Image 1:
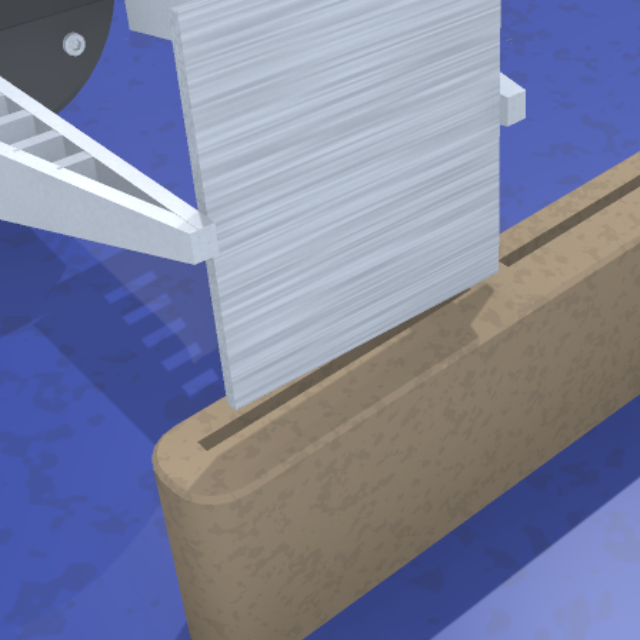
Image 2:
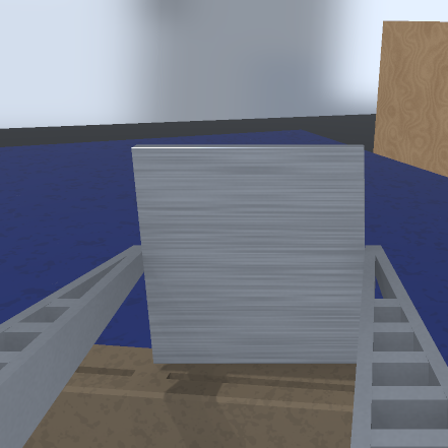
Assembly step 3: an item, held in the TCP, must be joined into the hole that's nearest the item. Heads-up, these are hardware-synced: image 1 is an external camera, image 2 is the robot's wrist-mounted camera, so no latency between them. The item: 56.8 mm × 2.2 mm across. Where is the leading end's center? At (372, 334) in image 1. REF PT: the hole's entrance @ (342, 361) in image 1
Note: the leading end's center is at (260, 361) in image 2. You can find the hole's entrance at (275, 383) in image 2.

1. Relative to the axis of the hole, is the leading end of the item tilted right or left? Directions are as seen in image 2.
Right
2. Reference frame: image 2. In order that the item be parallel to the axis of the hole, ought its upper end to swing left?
No
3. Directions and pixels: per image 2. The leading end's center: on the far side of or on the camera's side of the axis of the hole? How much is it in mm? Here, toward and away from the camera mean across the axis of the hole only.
Far side, 3.0 mm
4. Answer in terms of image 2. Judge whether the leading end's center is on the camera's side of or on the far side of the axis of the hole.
Far side
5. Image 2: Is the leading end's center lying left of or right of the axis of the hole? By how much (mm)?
Left, 4.3 mm
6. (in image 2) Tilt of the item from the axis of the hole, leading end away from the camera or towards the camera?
Away
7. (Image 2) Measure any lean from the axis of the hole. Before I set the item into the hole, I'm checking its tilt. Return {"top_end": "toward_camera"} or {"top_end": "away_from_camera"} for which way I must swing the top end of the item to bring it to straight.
{"top_end": "away_from_camera"}
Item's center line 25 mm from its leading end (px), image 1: (363, 196)
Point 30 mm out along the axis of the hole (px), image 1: (334, 212)
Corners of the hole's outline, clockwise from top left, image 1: (197, 442), (461, 282), (471, 289), (207, 451)
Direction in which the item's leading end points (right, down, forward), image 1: [0.05, 0.80, 0.59]
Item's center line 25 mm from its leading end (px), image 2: (255, 277)
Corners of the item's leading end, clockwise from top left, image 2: (158, 358), (364, 358), (364, 364), (154, 364)
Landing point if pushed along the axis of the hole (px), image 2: (259, 376)
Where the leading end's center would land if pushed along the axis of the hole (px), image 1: (372, 354)
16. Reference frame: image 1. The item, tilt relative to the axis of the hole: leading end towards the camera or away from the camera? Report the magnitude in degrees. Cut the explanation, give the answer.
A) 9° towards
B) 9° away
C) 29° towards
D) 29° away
A
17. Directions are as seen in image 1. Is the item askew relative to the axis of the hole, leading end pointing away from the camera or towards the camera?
Towards
